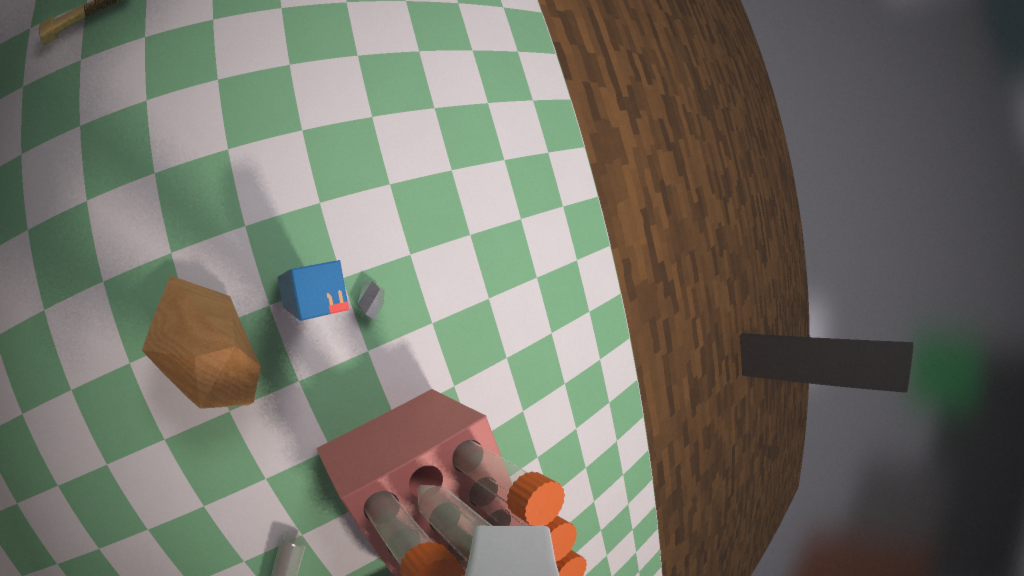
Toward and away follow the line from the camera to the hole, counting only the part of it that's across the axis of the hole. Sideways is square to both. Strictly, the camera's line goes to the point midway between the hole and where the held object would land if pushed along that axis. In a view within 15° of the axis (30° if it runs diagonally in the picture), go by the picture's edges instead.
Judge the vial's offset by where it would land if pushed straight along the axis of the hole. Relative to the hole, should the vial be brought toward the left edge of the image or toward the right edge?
It should be brought toward the right edge.

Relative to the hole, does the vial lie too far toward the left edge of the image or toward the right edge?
It lies too far toward the left edge.

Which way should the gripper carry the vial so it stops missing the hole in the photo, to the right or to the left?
It should carry it to the right.

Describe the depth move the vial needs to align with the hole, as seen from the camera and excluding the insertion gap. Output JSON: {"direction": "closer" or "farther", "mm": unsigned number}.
{"direction": "farther", "mm": 4.0}

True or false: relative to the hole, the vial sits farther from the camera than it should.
False

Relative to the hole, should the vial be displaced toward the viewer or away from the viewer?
Away from the viewer
